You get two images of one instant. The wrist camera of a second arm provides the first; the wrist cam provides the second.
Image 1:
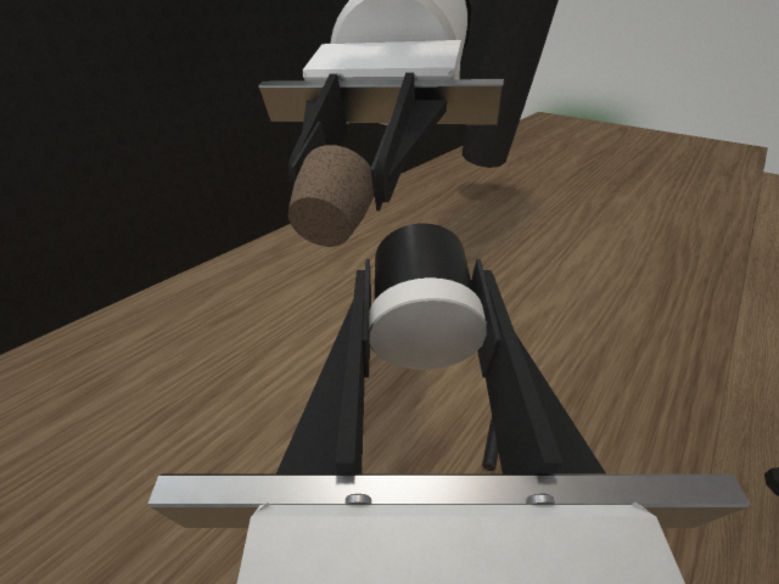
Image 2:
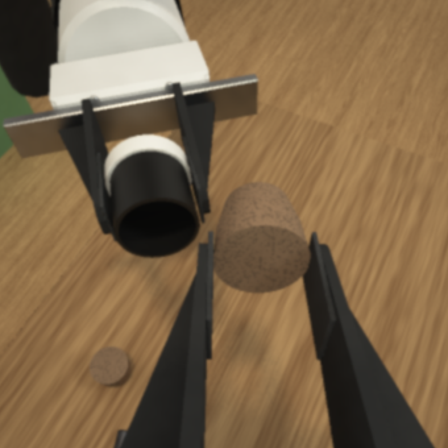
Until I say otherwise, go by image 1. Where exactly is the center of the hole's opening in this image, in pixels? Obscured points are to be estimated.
[419, 259]
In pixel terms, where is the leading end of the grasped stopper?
[319, 223]
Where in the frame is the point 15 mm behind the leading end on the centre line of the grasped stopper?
[332, 195]
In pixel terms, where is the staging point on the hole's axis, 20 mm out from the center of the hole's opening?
[416, 223]
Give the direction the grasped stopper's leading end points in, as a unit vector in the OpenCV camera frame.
[-0.21, 0.78, -0.58]
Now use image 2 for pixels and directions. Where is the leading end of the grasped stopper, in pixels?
[256, 209]
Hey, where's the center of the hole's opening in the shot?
[158, 230]
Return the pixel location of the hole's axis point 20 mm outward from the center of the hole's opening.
[165, 274]
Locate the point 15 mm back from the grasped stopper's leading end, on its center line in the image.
[259, 240]
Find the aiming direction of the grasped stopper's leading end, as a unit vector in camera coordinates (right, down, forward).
[-0.01, -0.74, 0.67]
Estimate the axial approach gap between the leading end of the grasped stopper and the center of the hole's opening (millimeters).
8
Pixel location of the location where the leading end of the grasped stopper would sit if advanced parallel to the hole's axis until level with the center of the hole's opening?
[250, 192]
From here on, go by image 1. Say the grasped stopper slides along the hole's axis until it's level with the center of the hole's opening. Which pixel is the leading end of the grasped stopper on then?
[316, 239]
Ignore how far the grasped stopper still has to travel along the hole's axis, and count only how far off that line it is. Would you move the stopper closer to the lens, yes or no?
No
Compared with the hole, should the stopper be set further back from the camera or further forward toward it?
Further back
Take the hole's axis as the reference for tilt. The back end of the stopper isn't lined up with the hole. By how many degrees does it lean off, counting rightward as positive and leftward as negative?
+12°
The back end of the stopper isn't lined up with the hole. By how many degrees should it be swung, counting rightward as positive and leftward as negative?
-12°
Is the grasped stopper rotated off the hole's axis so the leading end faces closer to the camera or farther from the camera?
Farther
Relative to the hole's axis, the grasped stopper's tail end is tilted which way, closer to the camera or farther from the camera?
Closer
